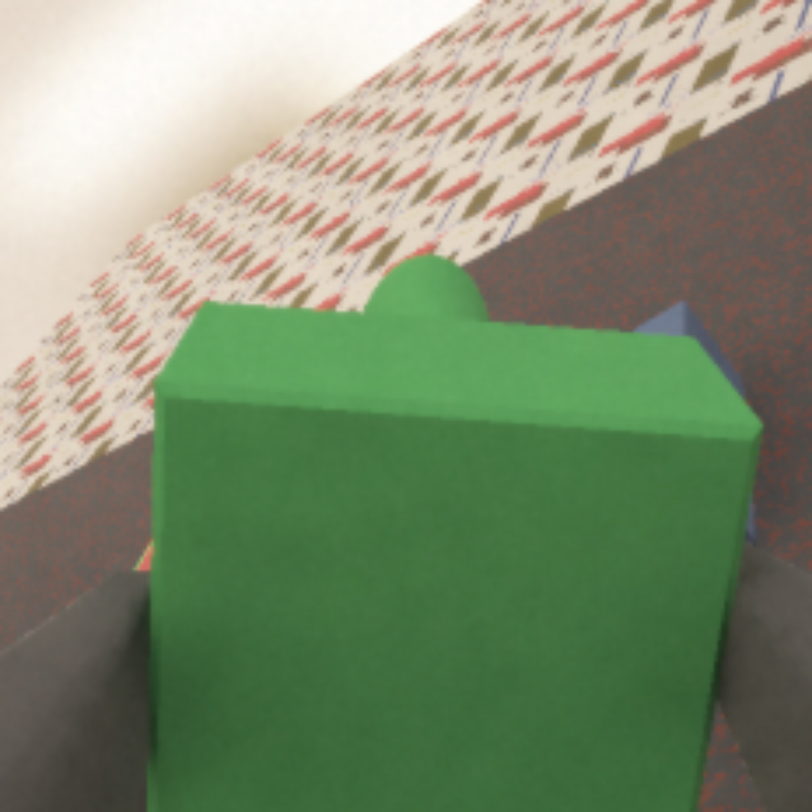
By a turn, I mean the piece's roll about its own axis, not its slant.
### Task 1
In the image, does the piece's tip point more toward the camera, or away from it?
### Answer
away

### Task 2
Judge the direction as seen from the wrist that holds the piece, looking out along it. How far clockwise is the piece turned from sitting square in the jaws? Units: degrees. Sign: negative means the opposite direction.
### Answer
7

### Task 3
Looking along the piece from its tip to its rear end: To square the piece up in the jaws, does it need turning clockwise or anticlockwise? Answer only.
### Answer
clockwise

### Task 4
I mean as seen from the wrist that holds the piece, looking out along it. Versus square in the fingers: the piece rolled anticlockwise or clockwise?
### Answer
clockwise
